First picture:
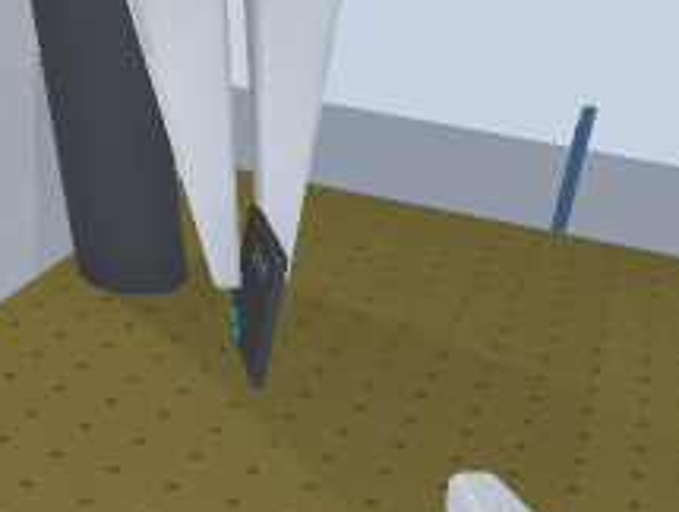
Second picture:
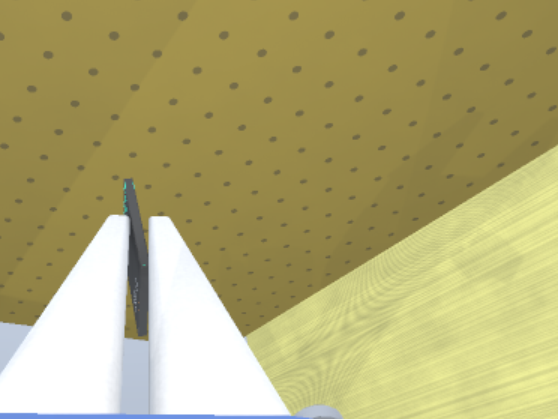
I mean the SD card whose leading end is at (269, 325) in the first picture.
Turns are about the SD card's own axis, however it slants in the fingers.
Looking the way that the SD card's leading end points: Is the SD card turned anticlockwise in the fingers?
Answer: yes

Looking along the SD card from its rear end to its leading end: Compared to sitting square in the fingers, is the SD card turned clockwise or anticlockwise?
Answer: anticlockwise
